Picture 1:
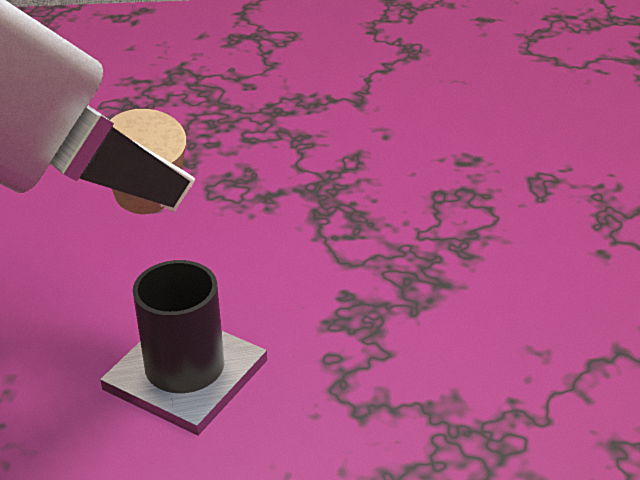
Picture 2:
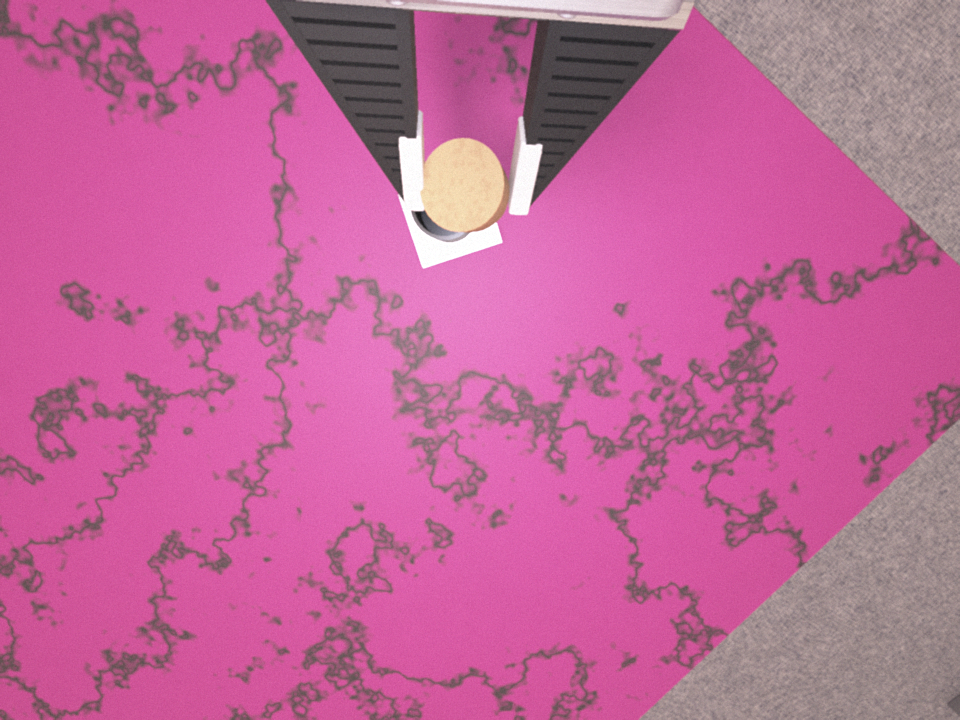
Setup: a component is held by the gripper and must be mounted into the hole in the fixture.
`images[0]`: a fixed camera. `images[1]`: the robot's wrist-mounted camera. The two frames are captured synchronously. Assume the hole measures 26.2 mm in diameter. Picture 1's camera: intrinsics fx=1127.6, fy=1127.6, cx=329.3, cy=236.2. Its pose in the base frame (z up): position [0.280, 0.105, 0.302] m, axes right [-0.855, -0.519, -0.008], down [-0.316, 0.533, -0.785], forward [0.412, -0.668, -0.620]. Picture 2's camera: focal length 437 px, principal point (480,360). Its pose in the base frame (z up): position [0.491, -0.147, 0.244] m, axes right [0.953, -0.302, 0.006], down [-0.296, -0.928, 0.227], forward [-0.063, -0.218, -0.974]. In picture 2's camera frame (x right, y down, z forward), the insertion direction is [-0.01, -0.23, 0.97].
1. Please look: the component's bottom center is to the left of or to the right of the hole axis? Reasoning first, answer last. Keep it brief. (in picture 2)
Bottom at (481,199), hole at (443,204)
Gap along the axis ≈ 31.2 mm
Pushed straight in, it lands at (481,208)
Its miss has a component of 37.4 px to the right
Scale that way ≈ 2.3 px/mm
Offset = 37.4 / 2.3 = 16.3 mm
Answer: right

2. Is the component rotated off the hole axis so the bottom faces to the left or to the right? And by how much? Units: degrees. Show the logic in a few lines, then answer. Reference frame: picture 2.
Bottom at (481,199)
20 mm back along its center line: (466,189)
If it were straight, that would be at (482,191)
The difference has a component of 15.9 px to the left
At about 3.11 px/mm, that's 15.9 / 3.11 = 5.1 mm
Its top leans asin(5.1 / 20) = 15° that way, so its bottom points to the right
Answer: 15° right

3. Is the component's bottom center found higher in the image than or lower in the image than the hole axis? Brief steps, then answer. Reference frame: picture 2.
Bottom at (481,199), hole at (443,204)
Gap along the axis ≈ 31.2 mm
Pushed straight in, it lands at (481,208)
Its miss has a component of 3.9 px toward the bottom of the picture
Scale that way ≈ 2.42 px/mm
Offset = 3.9 / 2.42 = 1.6 mm
Answer: lower

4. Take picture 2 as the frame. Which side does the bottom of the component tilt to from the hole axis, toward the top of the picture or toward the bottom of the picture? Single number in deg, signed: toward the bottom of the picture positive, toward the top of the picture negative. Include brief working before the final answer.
Bottom at (481,199)
20 mm back along its center line: (466,189)
If it were straight, that would be at (482,191)
The difference has a component of 1.9 px toward the top of the picture
At about 3.3 px/mm, that's 1.9 / 3.3 = 0.6 mm
Its top leans asin(0.6 / 20) = 2° that way, so its bottom points toward the bottom of the picture
Answer: 2

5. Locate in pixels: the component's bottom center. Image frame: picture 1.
(143,192)

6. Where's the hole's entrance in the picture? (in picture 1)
(175,286)

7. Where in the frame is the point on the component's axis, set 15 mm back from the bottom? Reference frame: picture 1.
(143,162)

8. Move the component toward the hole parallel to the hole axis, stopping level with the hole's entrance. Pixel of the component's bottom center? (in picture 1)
(152,262)

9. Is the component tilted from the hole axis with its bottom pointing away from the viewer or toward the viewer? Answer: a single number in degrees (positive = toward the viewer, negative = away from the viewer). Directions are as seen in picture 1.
-14

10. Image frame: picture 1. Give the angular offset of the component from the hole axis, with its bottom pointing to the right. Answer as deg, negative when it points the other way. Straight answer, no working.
-6
